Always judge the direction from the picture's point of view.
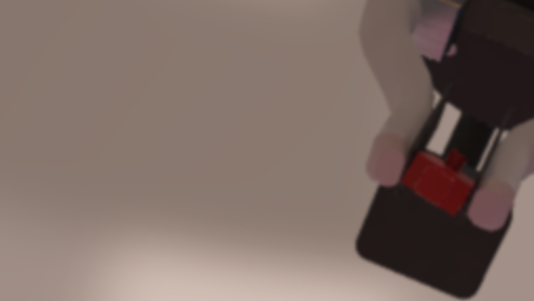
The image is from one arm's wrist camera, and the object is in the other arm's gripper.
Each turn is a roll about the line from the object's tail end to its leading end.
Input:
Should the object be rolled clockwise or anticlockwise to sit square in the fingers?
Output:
anticlockwise
